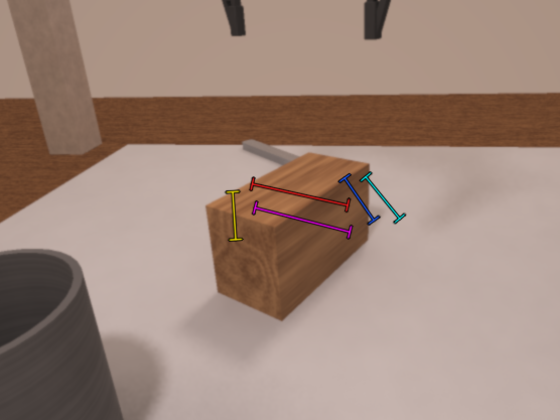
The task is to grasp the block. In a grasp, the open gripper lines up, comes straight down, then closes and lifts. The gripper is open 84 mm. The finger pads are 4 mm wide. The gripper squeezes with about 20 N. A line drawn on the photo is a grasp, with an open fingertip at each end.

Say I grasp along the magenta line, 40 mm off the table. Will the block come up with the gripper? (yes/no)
yes
